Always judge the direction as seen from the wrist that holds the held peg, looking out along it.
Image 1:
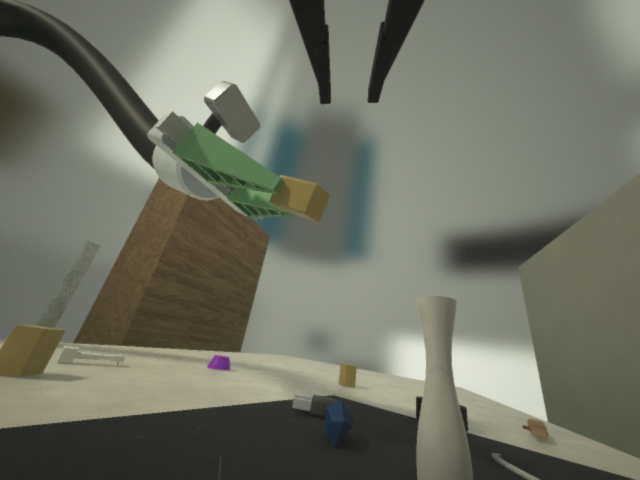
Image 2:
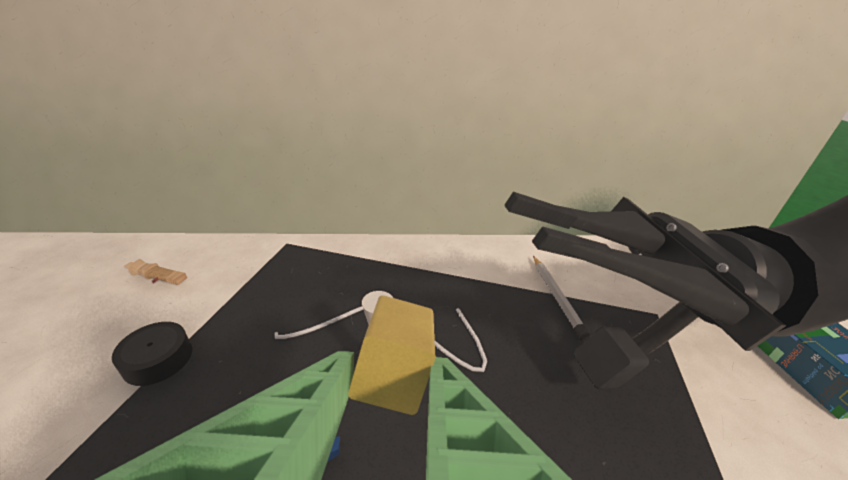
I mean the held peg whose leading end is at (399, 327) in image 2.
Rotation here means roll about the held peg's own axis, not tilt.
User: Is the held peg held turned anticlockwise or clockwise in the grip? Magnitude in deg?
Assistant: 14 degrees clockwise
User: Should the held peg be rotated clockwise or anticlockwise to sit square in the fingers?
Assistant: Anticlockwise
